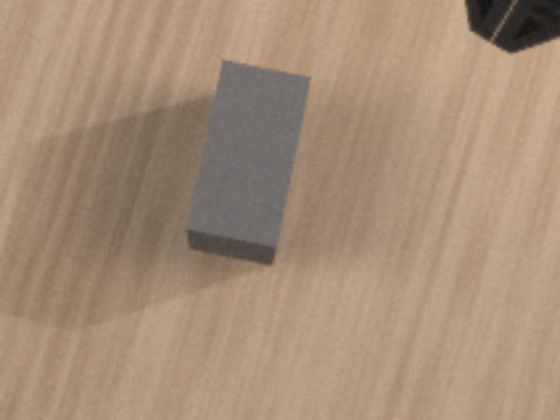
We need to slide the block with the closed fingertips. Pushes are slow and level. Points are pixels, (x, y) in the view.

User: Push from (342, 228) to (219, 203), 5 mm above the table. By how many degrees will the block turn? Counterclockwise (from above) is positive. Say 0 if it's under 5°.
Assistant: -51

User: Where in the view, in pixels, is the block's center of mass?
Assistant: (248, 166)

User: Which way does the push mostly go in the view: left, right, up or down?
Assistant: left
